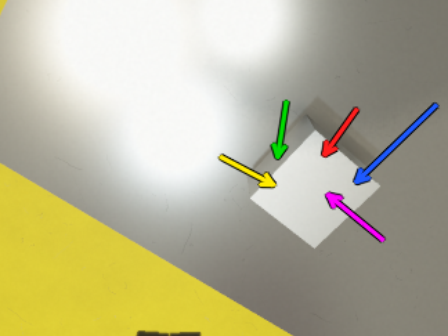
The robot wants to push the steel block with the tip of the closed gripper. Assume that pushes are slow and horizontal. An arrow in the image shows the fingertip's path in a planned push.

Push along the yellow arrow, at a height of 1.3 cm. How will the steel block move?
It slides, and turns counterclockwise by about 25° (seen from above).
